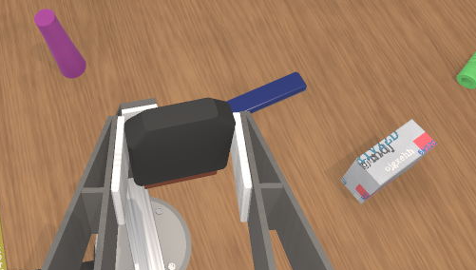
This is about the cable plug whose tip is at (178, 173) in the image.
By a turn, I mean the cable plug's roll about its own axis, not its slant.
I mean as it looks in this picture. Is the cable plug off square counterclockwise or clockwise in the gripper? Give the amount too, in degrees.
Counterclockwise, 11°

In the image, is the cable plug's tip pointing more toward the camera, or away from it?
Away
